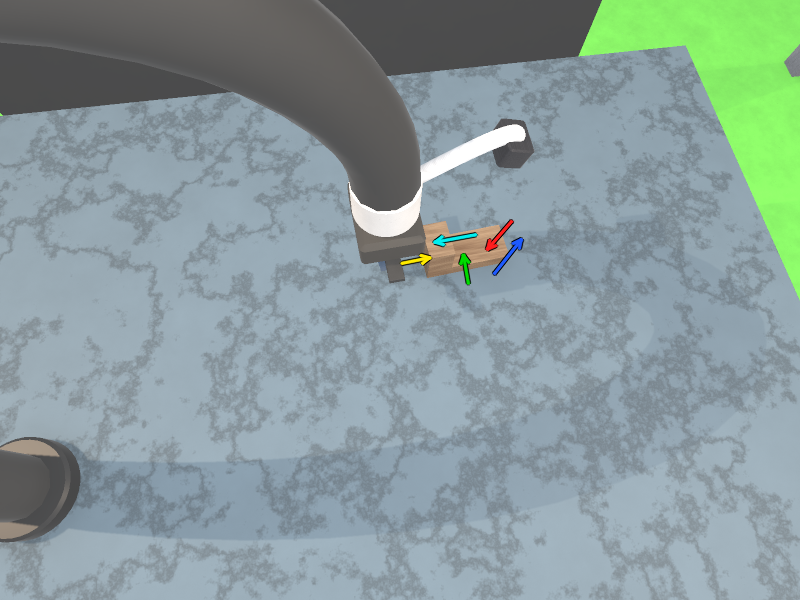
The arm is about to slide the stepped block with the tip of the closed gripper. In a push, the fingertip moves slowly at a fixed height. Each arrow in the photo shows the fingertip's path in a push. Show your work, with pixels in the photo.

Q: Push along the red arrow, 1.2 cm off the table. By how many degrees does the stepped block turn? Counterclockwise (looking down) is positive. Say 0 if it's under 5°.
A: Center of mass: (453, 249)
Path: (511, 221) to (487, 249)
Looking along the push, its line passes 2.7 cm left of the center of mass.
Pushing on the left turns it clockwise.
Answer: -12
